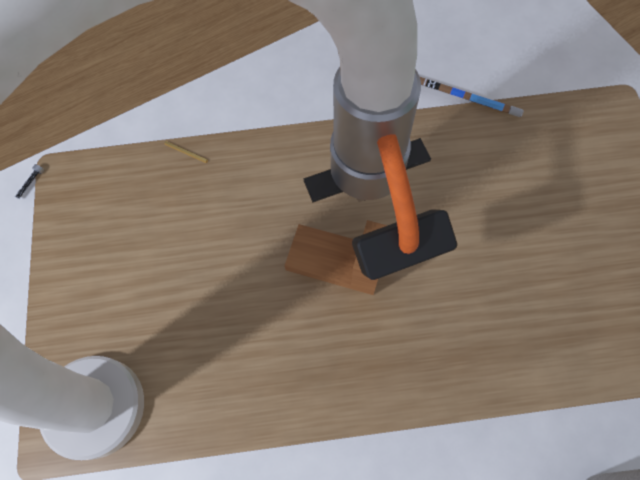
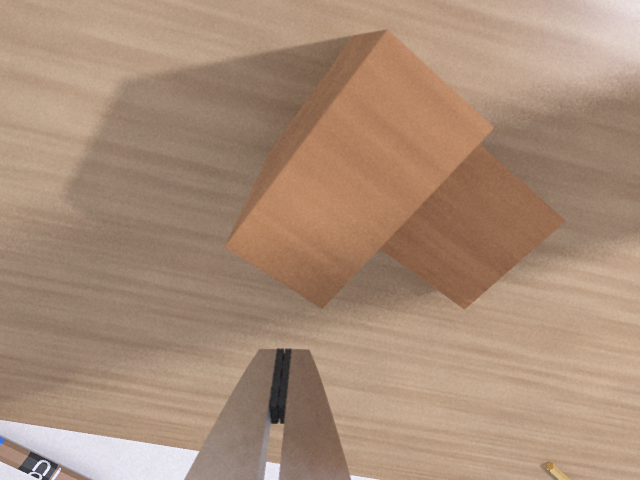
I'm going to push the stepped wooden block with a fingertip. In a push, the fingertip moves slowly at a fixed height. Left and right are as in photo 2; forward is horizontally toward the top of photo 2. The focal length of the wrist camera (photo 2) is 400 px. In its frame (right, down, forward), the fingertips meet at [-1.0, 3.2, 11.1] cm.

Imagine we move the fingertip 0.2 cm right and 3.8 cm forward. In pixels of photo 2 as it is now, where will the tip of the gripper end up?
[287, 233]

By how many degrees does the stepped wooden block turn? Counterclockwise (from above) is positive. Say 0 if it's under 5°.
-12

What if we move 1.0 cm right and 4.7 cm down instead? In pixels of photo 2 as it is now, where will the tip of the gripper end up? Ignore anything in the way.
[320, 270]

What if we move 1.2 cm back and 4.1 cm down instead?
[295, 306]

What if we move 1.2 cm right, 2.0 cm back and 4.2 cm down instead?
[325, 319]

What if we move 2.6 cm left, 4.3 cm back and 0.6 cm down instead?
[215, 440]

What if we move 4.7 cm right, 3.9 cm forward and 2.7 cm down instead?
[448, 191]

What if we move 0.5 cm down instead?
[286, 345]

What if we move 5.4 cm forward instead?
[275, 167]
